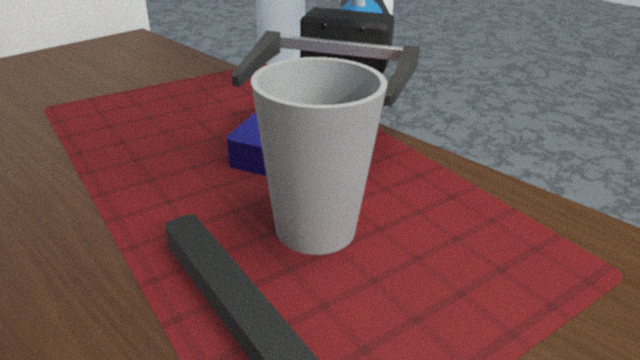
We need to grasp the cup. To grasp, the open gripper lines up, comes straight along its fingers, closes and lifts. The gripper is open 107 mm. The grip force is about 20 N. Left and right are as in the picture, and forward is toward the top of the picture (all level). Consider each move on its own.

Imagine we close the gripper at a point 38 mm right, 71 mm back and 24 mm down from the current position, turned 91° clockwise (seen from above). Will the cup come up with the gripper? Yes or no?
No

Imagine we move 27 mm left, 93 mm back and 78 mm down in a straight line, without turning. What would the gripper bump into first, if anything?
The bar of soap

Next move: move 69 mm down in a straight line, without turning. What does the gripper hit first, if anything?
The bar of soap

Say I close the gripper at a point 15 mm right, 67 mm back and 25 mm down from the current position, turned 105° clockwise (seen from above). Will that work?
Yes.

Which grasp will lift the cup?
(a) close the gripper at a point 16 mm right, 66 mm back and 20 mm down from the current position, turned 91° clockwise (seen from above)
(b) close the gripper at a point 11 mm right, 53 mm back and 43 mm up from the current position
(a)

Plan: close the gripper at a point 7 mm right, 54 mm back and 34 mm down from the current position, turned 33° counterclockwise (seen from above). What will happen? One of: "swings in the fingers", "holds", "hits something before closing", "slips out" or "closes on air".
hits something before closing
